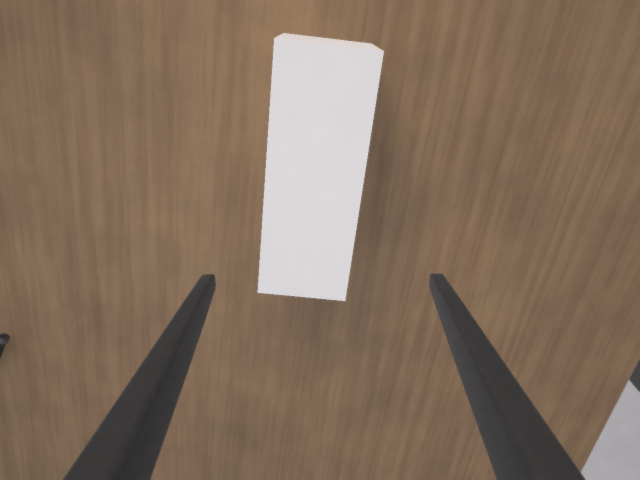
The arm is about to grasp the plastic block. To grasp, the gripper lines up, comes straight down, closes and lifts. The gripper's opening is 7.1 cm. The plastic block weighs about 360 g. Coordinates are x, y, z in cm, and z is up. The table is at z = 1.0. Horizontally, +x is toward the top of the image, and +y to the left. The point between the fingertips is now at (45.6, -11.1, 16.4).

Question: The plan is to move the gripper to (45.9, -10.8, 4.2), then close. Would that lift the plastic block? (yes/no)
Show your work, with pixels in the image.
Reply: Open fingertips: (253, 167) and (380, 166)
Their height above the table: 3.2 cm
Way in: clear.
The fingers overlap it by 2.8 cm from their tips.
Width at the pads: 5.0 cm
Once gripped, the pads press on it about 5° from head-on.
Weight: about 360 g
Center of mass: (314, 167), 0.1 cm horizontally from the middle of where it's gripped
The pads can hold that.
Answer: yes
